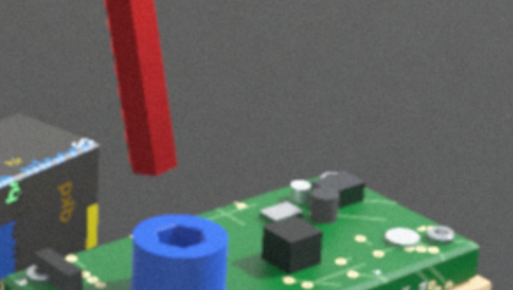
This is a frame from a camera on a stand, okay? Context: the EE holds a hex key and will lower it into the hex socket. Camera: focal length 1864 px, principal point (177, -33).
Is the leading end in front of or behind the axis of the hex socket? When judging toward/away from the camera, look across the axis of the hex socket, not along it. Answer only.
in front
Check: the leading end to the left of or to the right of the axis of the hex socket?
left
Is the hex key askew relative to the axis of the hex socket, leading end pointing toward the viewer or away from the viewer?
away
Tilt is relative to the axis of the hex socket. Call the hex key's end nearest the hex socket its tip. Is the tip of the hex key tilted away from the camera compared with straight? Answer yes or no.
yes
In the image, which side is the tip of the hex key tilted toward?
Right
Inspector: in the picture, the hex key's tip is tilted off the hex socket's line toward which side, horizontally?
Right
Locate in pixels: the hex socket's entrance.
(180, 235)
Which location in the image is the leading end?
(153, 165)
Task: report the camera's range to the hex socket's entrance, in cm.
34.4 cm
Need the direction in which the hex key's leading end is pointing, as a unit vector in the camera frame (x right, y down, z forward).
[0.12, 0.90, 0.42]
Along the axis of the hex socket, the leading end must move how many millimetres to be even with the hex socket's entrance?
15.8 mm
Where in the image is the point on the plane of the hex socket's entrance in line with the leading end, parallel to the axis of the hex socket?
(150, 245)
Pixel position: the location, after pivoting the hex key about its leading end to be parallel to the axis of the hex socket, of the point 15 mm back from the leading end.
(156, 87)
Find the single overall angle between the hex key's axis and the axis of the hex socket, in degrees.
12°
